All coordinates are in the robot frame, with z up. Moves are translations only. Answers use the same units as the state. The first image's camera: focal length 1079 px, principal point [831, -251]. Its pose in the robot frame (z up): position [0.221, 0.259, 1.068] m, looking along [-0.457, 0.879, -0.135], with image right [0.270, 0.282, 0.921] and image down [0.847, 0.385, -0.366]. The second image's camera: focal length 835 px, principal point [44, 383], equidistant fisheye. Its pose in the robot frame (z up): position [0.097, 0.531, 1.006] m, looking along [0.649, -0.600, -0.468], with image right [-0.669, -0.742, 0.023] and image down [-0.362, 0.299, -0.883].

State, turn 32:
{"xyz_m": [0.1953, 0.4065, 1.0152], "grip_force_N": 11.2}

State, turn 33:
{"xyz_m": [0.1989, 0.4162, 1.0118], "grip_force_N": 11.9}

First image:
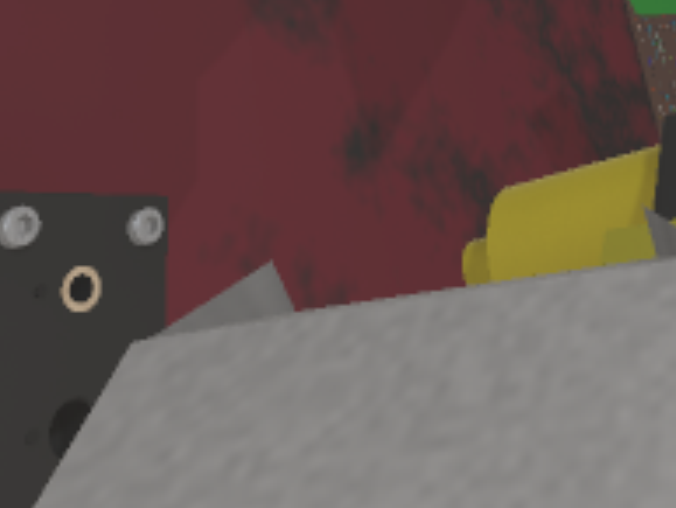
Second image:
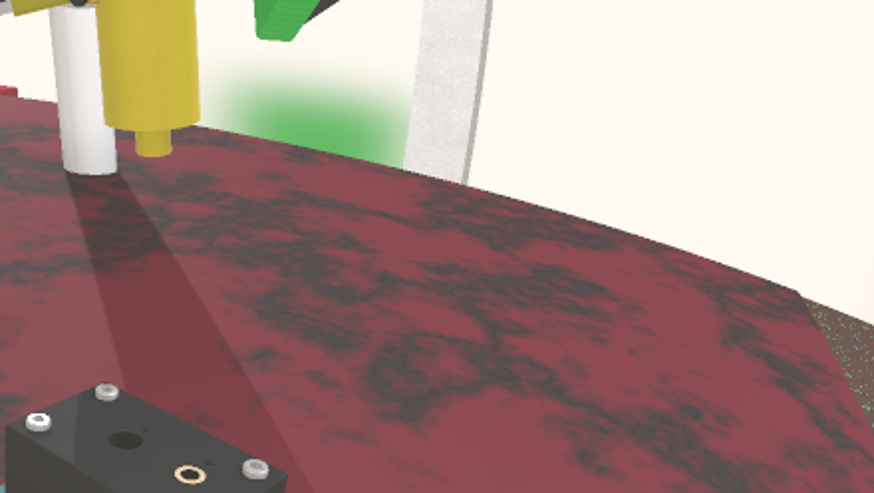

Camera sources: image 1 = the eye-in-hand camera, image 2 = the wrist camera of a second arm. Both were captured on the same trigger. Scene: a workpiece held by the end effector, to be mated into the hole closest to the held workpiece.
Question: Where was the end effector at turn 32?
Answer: [0.1953, 0.4065, 1.0152]

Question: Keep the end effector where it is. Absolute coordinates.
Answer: [0.1989, 0.4162, 1.0118]

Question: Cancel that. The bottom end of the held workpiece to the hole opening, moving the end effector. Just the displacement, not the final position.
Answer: [0.0036, -0.0019, -0.0668]
